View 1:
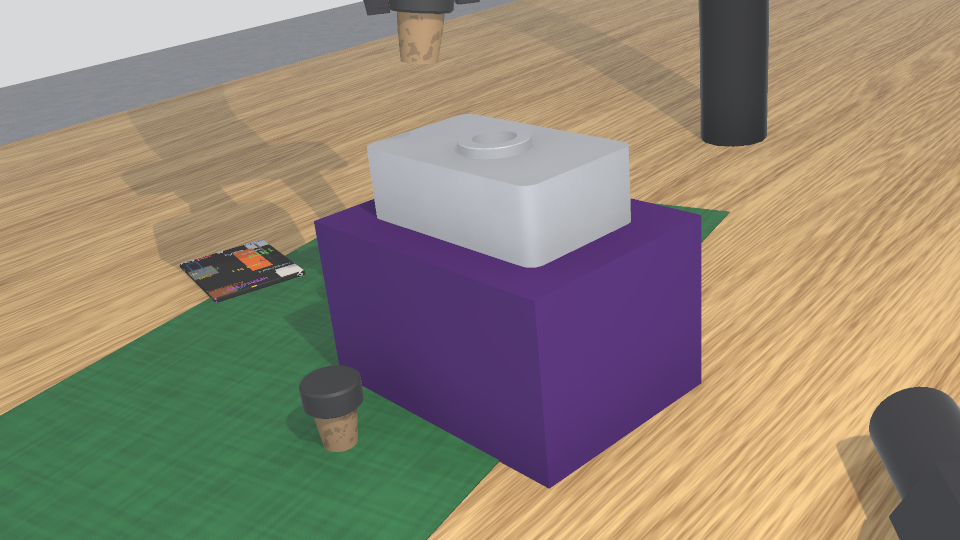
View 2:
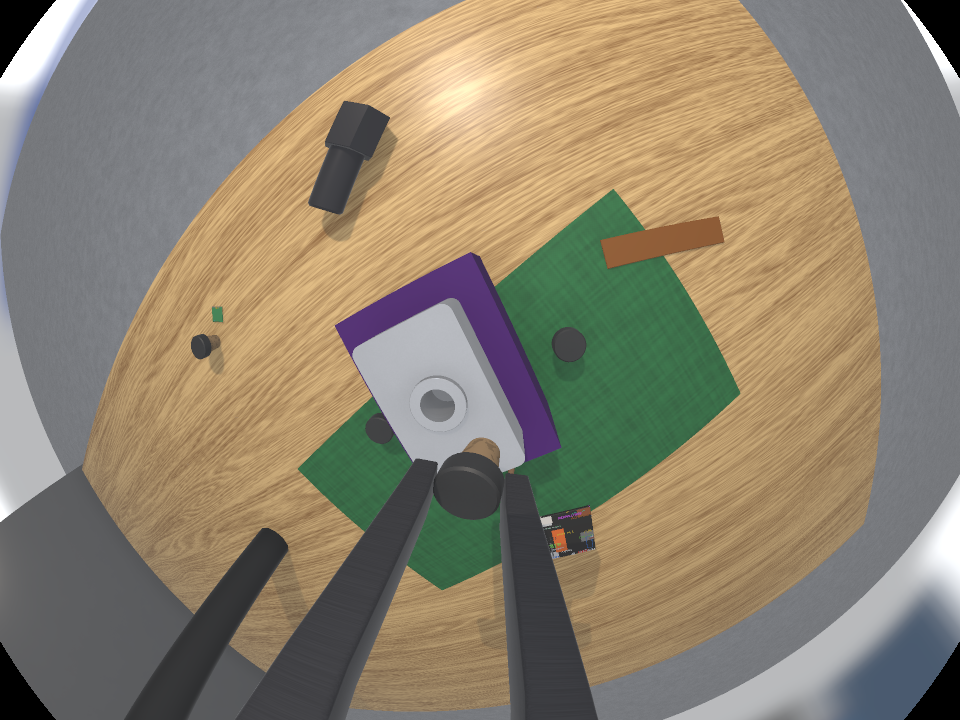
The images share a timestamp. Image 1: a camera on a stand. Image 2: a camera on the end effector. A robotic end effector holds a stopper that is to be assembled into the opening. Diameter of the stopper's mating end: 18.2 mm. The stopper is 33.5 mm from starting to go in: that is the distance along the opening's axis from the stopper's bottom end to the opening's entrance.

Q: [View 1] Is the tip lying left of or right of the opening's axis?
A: left
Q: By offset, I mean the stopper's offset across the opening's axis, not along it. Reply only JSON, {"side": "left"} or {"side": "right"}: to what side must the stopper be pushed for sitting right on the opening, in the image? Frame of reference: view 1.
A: {"side": "right"}
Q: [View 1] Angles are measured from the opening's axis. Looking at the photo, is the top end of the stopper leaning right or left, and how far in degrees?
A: Right, 8°
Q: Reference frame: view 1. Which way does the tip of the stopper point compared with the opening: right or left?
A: Left
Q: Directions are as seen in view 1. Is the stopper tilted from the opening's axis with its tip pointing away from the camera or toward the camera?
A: toward
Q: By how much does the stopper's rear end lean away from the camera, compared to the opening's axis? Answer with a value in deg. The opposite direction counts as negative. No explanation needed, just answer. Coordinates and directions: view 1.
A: +5
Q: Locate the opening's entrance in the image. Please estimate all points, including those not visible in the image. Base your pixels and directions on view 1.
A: x=494, y=137
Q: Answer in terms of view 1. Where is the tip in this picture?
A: x=419, y=61
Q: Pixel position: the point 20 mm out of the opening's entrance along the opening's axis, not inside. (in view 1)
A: x=489, y=88
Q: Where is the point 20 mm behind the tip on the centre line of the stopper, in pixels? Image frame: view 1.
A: x=420, y=9
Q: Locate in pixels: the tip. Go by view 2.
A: x=483, y=452
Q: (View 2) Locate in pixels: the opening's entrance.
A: x=437, y=406
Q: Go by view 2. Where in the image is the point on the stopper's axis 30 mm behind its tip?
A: x=465, y=495
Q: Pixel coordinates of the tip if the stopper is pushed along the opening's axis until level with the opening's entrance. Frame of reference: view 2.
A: x=487, y=419
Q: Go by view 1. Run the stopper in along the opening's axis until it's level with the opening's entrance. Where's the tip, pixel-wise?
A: x=429, y=144
